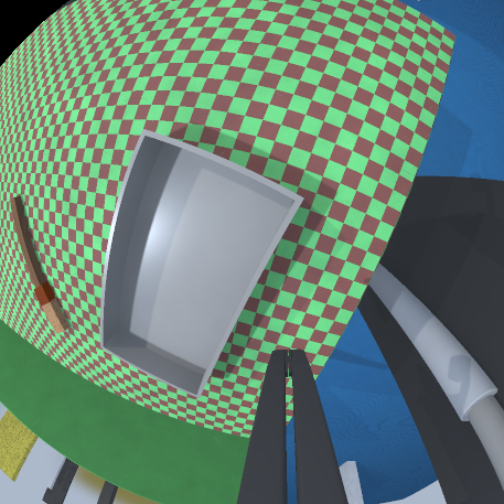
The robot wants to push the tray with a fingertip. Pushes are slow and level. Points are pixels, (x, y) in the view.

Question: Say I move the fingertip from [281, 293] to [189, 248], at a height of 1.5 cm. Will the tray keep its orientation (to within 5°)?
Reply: No
